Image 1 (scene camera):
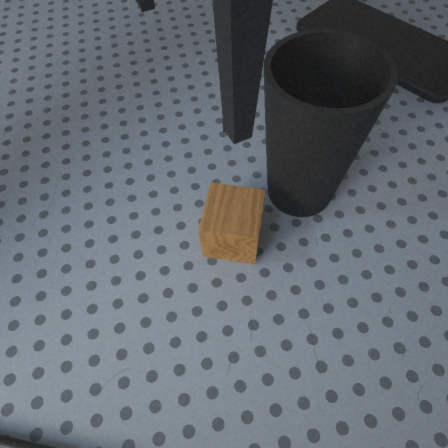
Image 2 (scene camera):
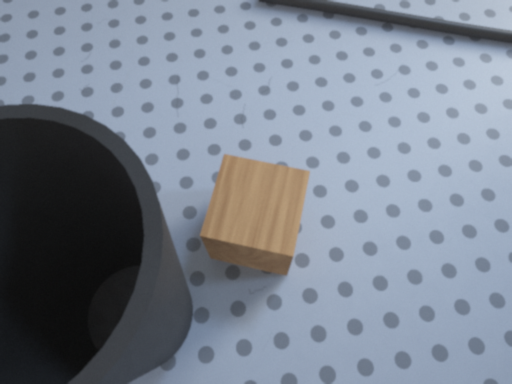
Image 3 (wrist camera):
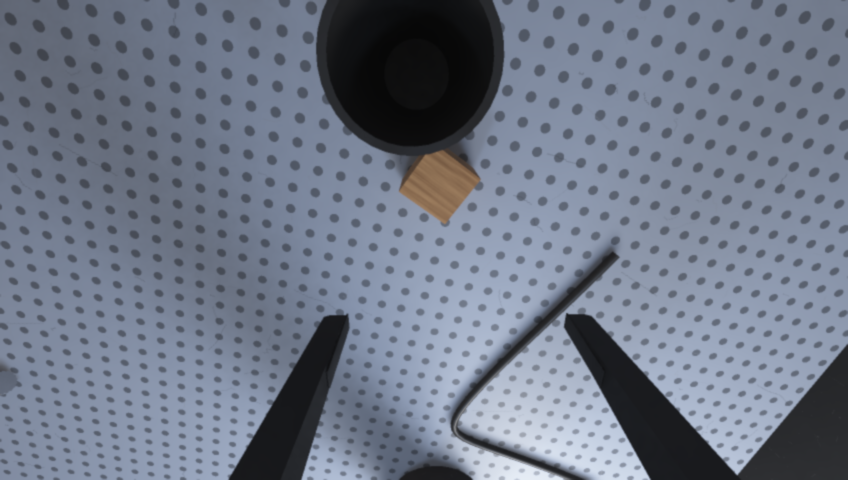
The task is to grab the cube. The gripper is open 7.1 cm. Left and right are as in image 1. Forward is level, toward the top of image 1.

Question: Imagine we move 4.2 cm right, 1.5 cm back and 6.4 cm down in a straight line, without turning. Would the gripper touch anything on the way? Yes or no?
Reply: No
